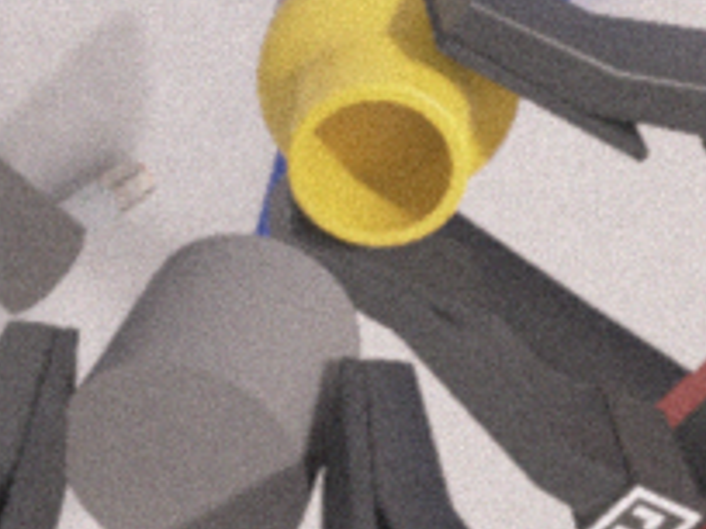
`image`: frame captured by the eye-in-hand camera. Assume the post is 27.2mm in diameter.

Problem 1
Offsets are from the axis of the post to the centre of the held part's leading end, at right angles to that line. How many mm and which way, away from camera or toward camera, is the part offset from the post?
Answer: 13.4 mm away from the camera.

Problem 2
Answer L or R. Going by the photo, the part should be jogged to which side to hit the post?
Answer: R

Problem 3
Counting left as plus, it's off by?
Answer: 13.3 mm

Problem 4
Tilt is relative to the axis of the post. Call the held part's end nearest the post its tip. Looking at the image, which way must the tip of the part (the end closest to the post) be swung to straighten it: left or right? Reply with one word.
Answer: left

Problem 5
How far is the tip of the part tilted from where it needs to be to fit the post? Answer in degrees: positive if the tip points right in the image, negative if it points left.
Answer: +7.7°

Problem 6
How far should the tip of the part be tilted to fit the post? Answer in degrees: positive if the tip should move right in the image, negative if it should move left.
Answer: -7.7°
